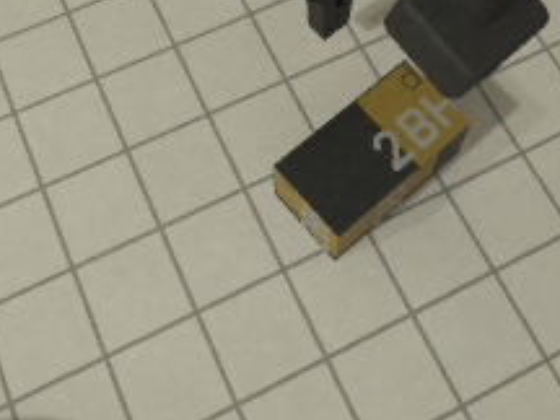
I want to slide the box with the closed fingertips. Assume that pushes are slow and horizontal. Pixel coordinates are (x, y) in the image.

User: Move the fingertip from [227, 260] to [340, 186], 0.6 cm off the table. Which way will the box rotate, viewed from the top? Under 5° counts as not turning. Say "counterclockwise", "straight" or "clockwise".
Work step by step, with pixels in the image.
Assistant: In the image, it goes mostly right.
The center of mass is at [370, 159]. Projected to the push's height, it's at [368, 168].
The push's line passes through the center of mass.
Pushing right, through the center of mass, slides it with almost no turn.
Answer: straight
